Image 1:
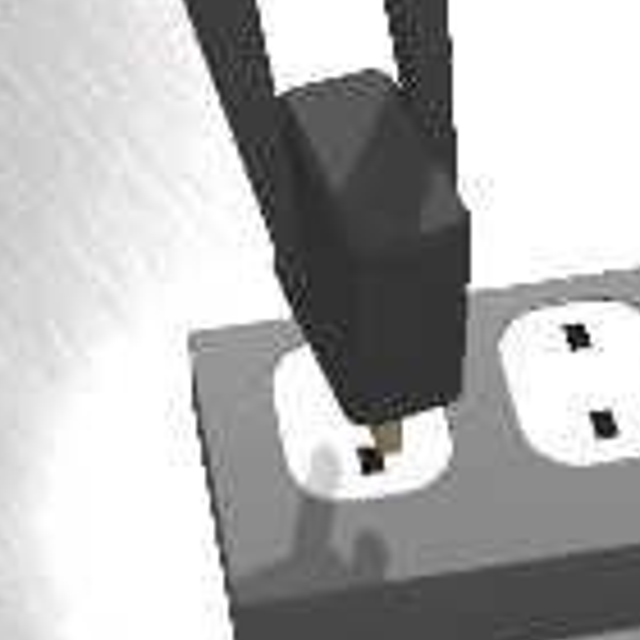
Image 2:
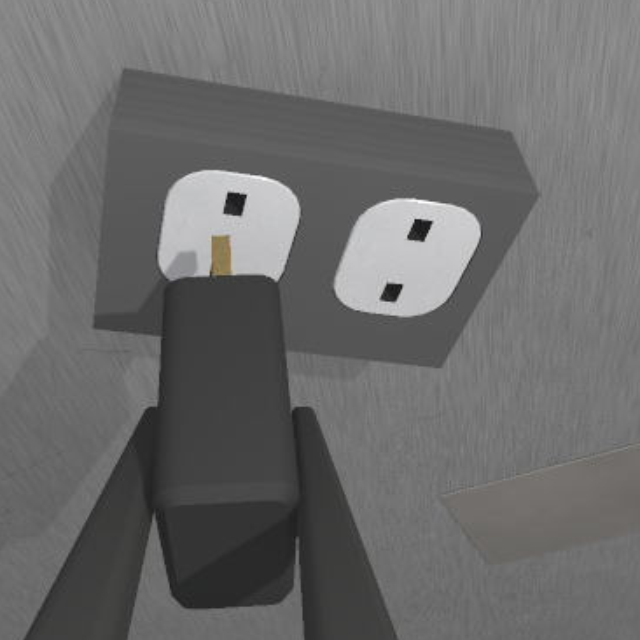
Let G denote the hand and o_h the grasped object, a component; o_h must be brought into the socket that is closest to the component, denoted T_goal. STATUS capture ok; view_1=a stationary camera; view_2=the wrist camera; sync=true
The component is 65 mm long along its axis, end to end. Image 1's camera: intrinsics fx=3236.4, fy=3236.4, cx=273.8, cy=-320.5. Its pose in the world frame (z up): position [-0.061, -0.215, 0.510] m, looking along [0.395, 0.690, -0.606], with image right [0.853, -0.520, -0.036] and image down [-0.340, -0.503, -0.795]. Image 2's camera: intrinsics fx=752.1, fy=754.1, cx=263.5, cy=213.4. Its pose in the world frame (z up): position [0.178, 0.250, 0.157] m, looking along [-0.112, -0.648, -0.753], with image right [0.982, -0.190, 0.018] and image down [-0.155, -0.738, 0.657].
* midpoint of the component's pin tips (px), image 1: (363, 399)
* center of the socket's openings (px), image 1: (360, 414)
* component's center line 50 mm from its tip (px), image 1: (370, 214)
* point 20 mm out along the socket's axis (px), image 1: (358, 343)
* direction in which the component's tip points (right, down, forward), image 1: [-0.01, 0.79, 0.61]
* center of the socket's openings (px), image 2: (226, 238)
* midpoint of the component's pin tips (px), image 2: (223, 277)
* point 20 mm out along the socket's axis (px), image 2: (225, 301)
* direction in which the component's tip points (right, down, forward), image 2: [-0.06, -0.67, 0.74]
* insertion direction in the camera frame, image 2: [-0.02, -0.66, 0.75]
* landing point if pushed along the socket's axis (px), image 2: (223, 250)
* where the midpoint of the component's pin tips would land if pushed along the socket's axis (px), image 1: (364, 431)
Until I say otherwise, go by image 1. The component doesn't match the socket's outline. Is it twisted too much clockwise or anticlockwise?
anticlockwise
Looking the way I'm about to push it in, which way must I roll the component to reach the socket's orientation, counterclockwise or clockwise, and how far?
Clockwise, 11°.
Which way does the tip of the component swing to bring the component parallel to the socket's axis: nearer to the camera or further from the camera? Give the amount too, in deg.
0 degrees
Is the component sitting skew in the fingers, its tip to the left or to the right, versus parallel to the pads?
left
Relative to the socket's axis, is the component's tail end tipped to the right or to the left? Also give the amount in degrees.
right, 3 degrees
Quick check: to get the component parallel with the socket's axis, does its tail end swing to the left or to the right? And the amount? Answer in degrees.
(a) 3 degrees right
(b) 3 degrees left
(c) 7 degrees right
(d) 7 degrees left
b
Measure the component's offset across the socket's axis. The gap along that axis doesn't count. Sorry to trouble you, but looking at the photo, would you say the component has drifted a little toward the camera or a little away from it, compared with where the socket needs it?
toward
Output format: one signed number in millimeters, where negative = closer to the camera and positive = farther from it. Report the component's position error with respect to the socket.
-4.1
